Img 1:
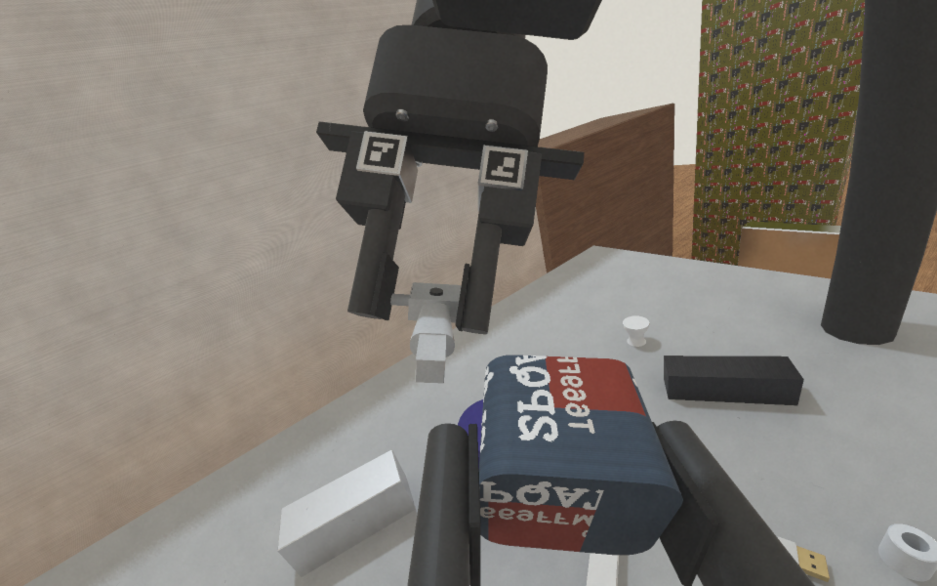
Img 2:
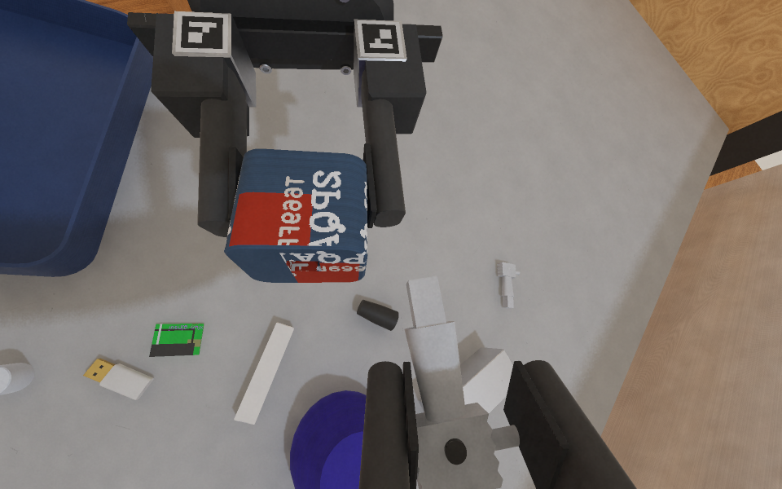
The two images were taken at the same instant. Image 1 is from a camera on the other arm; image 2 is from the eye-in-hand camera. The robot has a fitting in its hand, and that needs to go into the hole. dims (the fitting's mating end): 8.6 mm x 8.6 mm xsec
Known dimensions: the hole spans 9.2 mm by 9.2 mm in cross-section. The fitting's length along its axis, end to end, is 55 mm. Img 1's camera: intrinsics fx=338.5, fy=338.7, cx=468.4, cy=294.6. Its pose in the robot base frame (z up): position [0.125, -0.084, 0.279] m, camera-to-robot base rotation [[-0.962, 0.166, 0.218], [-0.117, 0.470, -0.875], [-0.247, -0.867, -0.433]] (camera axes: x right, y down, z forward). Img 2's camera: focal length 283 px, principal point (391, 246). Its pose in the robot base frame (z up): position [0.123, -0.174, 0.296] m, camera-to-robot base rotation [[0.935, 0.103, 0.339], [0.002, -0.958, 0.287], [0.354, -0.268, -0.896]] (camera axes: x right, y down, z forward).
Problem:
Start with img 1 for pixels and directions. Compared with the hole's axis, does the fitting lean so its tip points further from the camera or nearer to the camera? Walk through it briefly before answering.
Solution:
Tip at (430, 371)
50 mm back along its center line: (436, 297)
If it were straight, that would be at (451, 281)
The difference has a component of 15.7 px further from the camera
At about 1.97 px/mm, that's 15.7 / 1.97 = 8.0 mm
Its tail end leans asin(8.0 / 50) = 9° that way, so its tip points nearer to the camera
So: Nearer

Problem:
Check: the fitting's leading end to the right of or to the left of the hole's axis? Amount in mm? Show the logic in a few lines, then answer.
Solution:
Tip at (430, 371), hole at (551, 390)
Gap along the axis ≈ 4.3 mm
Pushed straight in, it lands at (427, 383)
Its miss has a component of 124.5 px to the left
Scale that way ≈ 3.57 px/mm
Offset = 124.5 / 3.57 = 34.9 mm
So: 34.9 mm left

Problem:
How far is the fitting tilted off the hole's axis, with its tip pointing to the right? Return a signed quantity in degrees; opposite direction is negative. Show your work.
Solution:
Tip at (430, 371)
50 mm back along its center line: (436, 297)
If it were straight, that would be at (451, 281)
The difference has a component of 15.9 px to the left
At about 2.35 px/mm, that's 15.9 / 2.35 = 6.8 mm
Its tail end leans asin(6.8 / 50) = 8° that way, so its tip points to the right
So: 8
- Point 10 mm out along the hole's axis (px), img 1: (547, 364)
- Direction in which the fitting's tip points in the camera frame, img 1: [0.05, 0.43, -0.90]
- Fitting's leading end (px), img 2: (420, 279)
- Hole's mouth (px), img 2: (304, 266)
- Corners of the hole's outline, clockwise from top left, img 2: (285, 260), (318, 261), (322, 271), (291, 271)
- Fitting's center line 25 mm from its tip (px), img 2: (436, 365)
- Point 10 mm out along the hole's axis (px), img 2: (301, 299)
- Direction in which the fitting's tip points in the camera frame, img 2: [-0.16, -0.96, 0.22]
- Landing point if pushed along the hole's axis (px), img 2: (419, 266)
